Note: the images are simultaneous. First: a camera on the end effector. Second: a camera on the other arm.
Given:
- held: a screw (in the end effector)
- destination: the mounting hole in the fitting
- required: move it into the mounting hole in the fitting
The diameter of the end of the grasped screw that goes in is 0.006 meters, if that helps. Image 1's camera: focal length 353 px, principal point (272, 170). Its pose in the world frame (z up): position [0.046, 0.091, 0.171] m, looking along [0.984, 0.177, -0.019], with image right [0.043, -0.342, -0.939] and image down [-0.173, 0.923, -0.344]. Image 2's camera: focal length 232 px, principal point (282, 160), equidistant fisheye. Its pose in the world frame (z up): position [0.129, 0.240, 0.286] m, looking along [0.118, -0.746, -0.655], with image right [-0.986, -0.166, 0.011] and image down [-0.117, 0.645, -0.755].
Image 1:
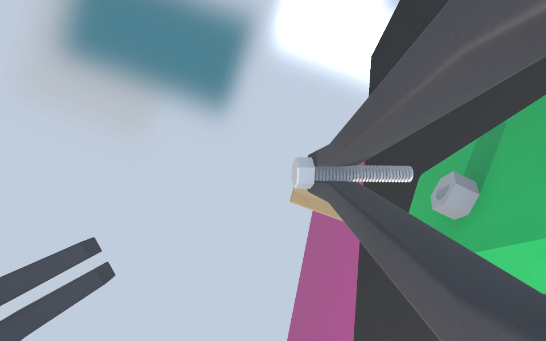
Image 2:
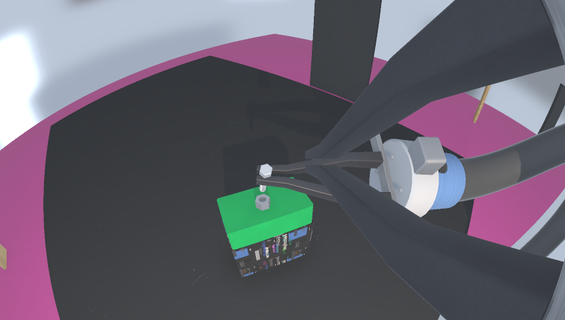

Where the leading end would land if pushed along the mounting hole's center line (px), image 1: (444, 190)

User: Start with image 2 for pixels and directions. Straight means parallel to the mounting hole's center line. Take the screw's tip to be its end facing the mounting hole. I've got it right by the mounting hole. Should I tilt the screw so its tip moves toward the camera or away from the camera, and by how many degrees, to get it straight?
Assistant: Tip toward the camera, 26°
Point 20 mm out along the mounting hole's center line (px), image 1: (391, 165)

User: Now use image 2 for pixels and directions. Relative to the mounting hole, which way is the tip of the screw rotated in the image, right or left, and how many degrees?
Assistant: Left, 6 degrees

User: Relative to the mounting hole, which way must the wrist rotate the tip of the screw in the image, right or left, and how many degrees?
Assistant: Right, 6 degrees
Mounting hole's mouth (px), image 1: (442, 190)
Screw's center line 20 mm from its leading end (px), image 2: (264, 180)
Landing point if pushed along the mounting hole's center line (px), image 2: (263, 199)
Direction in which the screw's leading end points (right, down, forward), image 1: [0.99, 0.01, 0.15]

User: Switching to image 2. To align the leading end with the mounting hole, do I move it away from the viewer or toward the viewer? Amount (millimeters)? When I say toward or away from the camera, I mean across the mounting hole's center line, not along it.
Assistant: 0 mm
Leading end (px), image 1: (409, 174)
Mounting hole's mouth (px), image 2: (262, 199)
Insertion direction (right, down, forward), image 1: [0.90, 0.44, -0.02]
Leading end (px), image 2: (262, 189)
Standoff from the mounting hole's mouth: 13 mm
